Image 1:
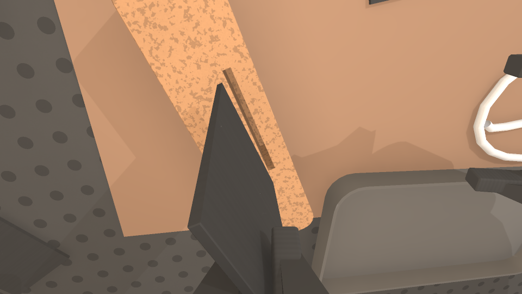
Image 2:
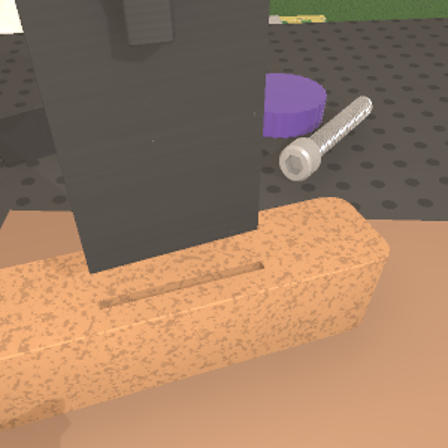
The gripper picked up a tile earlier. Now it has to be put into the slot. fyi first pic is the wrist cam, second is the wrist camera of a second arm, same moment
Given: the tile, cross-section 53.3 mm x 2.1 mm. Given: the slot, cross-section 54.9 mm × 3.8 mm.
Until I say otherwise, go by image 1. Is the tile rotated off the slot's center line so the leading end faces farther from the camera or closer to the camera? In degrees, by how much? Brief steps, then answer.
Leading end at (248, 139)
50 mm back along its center line: (256, 225)
If it were straight, that would be at (269, 217)
The difference has a component of 4.3 px farther from the camera
At about 2.85 px/mm, that's 4.3 / 2.85 = 1.5 mm
Its tail end leans asin(1.5 / 50) = 2° that way, so its leading end points closer to the camera
=> closer, 2°
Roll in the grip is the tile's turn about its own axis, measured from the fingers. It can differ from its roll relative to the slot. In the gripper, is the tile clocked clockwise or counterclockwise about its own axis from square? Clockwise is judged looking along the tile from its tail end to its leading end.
counterclockwise
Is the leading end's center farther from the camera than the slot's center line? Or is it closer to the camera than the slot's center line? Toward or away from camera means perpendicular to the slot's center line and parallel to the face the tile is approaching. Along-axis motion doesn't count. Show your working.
Image 1: leading end at (248, 139), slot at (251, 124)
Image 2: leading end at (176, 249), slot at (183, 284)
Let g be the gap along the axis, d the offset away from image 1's camera, and s the offset to the right in image 1
s ≈ -3.2 mm
In image 1 it looks 5.6 mm out along the axis: 0.38 g + 0.92 d + 0.03 s = 5.6
In image 2 it looks 10.4 mm out along the axis: 0.73 g - 0.11 d - 0.67 s = 10.4
Solving: g = 11.5 mm, d = 1.4 mm
=> farther
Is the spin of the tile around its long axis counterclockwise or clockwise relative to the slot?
counterclockwise
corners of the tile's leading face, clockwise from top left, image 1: (217, 85), (222, 82), (273, 182), (269, 183)
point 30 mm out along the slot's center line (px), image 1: (261, 154)
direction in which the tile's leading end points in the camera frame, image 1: [-0.09, -0.49, 0.87]
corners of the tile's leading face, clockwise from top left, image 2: (89, 270), (254, 226), (257, 229), (90, 274)
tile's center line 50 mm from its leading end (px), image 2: (157, 60)
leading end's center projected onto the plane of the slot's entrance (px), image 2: (177, 278)
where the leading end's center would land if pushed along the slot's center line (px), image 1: (245, 129)
